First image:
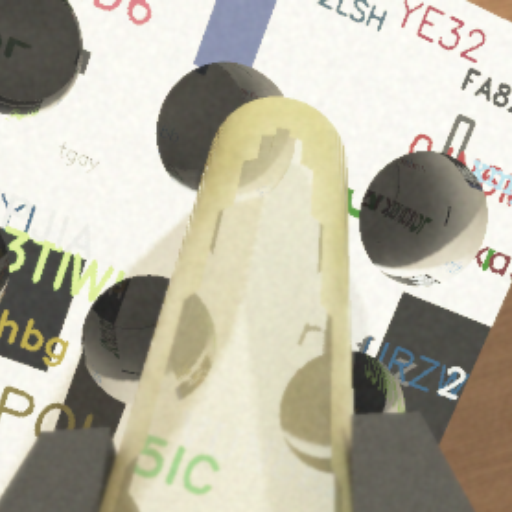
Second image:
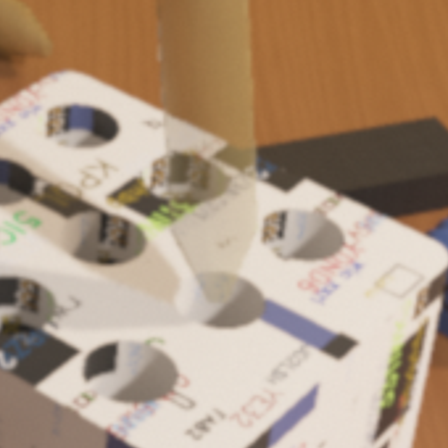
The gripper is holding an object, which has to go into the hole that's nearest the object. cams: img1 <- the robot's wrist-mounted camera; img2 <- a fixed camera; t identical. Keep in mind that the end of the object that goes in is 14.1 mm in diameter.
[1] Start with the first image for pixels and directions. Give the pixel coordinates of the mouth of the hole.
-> (226, 136)
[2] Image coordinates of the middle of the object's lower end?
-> (282, 135)
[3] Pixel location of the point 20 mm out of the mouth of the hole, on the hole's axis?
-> (248, 149)
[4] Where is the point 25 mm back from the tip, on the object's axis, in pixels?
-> (273, 205)
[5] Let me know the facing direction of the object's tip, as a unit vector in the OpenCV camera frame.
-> [0.00, -0.52, 0.85]
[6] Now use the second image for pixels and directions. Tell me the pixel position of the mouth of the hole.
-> (219, 299)
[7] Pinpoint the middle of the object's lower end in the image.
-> (217, 298)
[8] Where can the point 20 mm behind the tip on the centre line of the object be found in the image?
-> (211, 186)
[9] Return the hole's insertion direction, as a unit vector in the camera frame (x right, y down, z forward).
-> [-0.06, 0.83, 0.55]
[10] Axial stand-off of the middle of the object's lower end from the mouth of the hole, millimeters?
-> 5 mm
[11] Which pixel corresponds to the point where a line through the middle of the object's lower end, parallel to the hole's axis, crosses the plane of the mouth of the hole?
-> (214, 320)
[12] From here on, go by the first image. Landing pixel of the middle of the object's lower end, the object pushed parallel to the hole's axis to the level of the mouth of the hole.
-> (276, 132)
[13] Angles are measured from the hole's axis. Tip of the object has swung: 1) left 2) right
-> 2
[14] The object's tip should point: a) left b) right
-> a
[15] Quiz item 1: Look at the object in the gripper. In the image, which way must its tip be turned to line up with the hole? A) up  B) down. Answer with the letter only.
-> B
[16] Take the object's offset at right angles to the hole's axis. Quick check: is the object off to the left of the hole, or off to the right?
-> It's off to the right.
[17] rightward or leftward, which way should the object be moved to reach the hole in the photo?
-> leftward
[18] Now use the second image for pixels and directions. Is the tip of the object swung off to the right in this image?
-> Yes.
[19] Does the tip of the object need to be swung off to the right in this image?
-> No.
